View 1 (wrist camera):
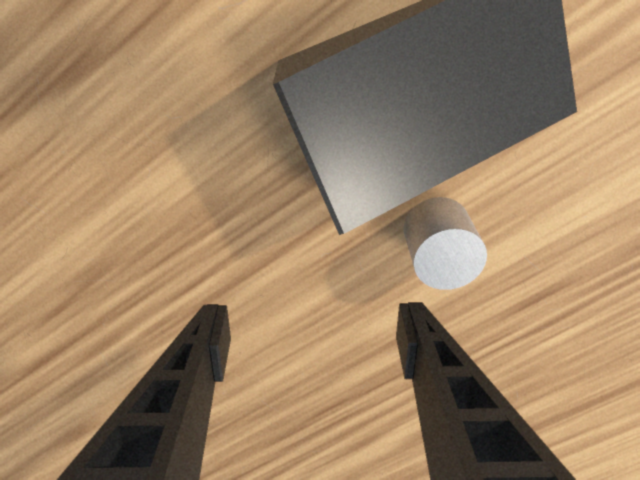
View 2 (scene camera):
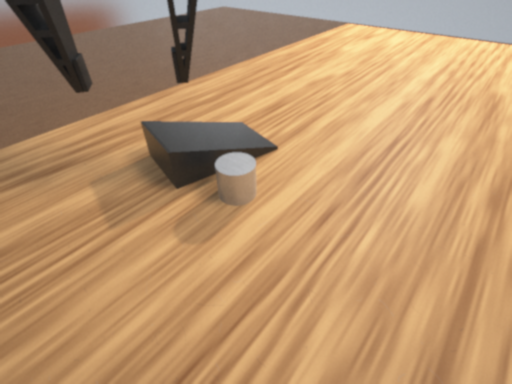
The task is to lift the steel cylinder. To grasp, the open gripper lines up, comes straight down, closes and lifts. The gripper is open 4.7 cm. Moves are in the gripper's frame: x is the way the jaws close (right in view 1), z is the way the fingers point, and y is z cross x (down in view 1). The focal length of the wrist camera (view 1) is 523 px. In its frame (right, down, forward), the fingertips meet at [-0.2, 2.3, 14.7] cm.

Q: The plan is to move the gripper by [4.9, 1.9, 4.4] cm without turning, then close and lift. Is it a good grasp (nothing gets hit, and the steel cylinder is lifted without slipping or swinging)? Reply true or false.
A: false

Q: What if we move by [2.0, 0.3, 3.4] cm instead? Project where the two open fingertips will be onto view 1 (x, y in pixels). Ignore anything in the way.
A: [301, 261] and [440, 260]

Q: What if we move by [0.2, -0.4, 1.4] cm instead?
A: [239, 280] and [396, 279]
